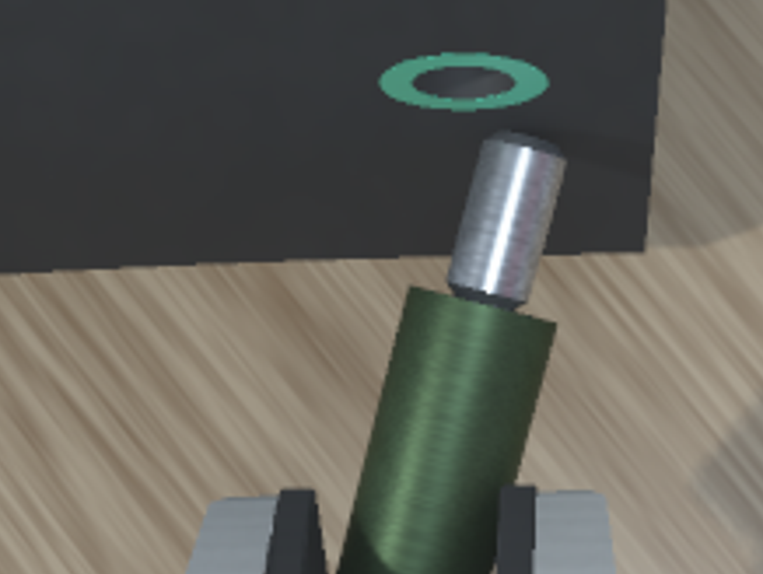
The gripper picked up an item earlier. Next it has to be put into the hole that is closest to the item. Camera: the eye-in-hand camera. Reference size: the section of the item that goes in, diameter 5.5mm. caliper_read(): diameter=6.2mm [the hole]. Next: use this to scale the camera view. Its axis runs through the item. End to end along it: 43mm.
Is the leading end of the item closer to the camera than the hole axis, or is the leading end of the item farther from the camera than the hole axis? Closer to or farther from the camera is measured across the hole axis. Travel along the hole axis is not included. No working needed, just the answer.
Farther

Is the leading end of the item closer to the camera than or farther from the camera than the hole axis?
Farther

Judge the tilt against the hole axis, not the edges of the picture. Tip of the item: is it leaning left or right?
Right.

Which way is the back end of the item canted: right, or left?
It's canted left.

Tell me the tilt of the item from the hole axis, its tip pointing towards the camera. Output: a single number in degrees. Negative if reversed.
13.0

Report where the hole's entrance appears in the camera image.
[463, 82]

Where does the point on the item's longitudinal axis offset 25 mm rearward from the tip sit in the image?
[428, 514]

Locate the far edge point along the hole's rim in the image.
[464, 99]

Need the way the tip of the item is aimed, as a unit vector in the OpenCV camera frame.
[0.26, -0.95, -0.18]

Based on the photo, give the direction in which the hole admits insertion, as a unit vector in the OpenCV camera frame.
[-0.01, -1.00, 0.02]

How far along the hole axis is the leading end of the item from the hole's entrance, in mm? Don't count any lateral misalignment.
1 mm

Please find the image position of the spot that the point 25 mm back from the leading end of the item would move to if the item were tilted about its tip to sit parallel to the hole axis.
[530, 527]
